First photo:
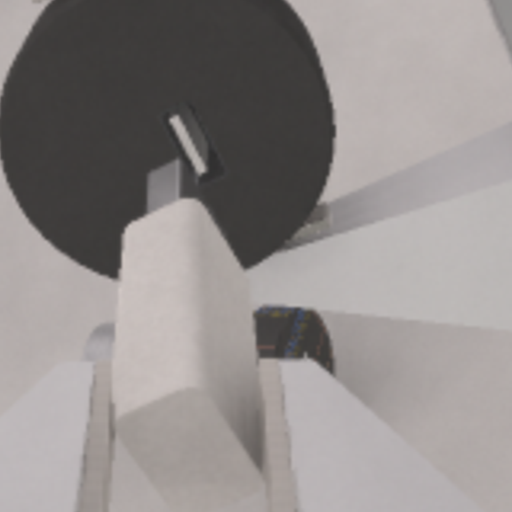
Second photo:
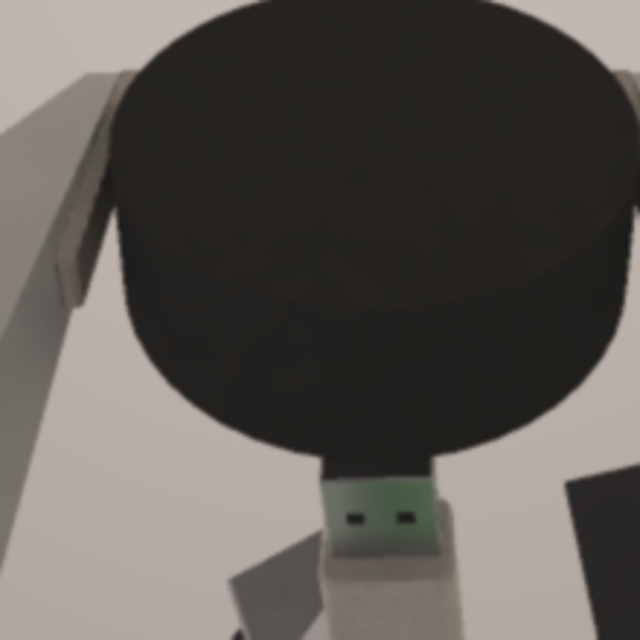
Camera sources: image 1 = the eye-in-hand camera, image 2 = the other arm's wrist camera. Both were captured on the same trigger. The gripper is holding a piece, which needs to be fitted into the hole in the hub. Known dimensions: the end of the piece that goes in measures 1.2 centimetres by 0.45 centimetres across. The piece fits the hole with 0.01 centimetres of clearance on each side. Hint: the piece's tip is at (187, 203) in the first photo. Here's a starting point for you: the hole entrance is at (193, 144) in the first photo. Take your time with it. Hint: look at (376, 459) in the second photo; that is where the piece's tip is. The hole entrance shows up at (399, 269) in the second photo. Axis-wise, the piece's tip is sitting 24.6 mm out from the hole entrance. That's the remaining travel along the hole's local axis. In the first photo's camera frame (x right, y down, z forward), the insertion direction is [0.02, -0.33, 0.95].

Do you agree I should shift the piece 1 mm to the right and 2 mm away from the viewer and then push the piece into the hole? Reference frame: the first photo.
No. Swing the piece's tail end 5 deg toward the viewer, pivoting on its tip. Roll it 2 deg clockwise, as seen from its tail end. Then make that move, and push it straight in.

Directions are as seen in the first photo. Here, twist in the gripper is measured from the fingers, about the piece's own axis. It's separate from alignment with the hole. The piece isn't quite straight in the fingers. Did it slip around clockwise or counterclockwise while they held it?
It slipped around counterclockwise, 28 degrees.

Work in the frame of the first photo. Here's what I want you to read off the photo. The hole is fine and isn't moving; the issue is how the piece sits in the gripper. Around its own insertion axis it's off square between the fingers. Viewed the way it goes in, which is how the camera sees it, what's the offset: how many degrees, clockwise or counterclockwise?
28 degrees counterclockwise
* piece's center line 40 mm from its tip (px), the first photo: (189, 429)
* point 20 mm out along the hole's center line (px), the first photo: (191, 204)
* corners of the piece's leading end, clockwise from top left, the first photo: (147, 172), (179, 157), (226, 232), (194, 247)
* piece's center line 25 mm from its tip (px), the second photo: (397, 616)
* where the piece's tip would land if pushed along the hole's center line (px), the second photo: (376, 273)
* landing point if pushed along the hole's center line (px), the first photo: (190, 130)

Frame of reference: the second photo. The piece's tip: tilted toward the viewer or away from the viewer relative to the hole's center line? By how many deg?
toward, 1 deg

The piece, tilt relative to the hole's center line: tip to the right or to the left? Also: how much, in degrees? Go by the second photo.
left, 5 deg

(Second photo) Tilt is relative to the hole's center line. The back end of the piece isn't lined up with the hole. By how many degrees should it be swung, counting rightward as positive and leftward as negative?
-5°

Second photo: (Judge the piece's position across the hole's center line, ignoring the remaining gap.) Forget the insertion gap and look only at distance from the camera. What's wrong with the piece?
Too close to the camera.

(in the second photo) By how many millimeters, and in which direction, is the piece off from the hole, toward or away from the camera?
1 mm toward the camera
